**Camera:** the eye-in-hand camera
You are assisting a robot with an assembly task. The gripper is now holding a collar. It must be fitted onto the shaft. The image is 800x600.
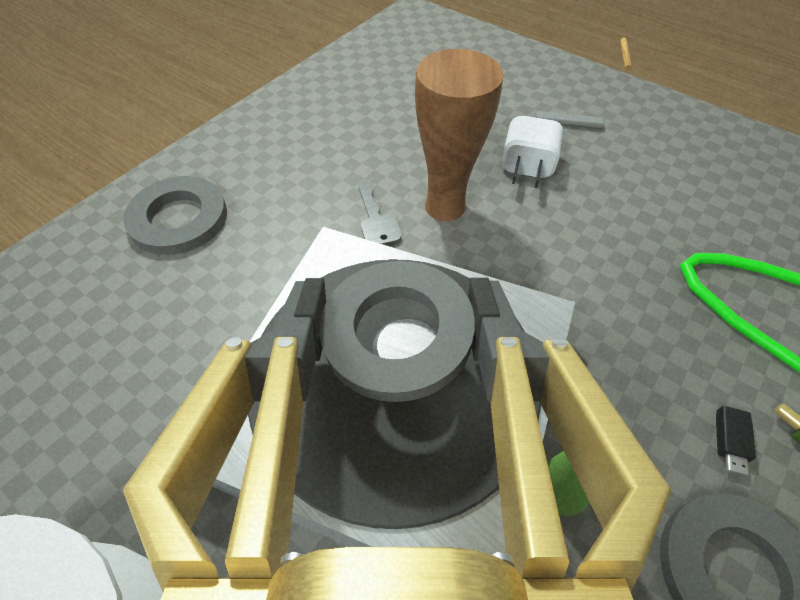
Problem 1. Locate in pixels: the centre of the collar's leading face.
(397, 332)

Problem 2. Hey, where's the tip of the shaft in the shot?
(408, 344)

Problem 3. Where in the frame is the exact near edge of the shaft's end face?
(407, 372)

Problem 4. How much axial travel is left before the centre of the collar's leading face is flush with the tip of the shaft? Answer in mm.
4.2 mm

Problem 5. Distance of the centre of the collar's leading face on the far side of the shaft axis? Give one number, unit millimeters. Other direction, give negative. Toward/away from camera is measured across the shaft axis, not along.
2.7

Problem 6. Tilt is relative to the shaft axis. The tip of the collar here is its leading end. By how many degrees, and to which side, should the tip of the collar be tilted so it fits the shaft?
4° to the left

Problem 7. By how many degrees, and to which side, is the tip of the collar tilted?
4° to the right
